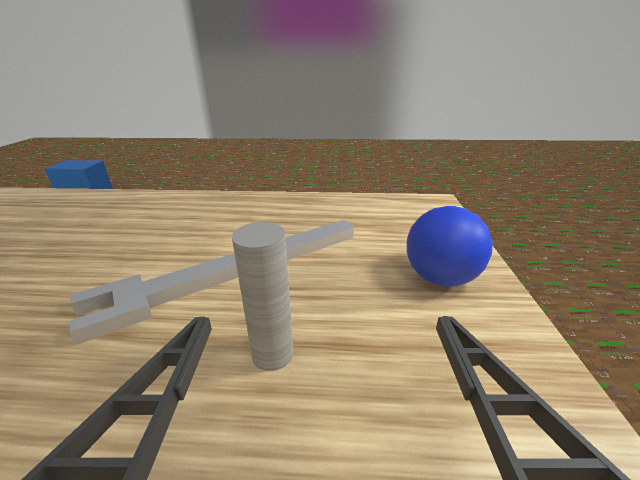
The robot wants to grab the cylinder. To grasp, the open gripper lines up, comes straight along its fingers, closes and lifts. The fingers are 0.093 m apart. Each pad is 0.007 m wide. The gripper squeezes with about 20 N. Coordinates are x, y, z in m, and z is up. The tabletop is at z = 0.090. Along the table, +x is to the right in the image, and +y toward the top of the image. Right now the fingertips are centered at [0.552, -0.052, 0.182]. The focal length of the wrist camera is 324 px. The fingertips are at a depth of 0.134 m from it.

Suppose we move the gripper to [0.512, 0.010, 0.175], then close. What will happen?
It's held firmly, and lifts cleanly.
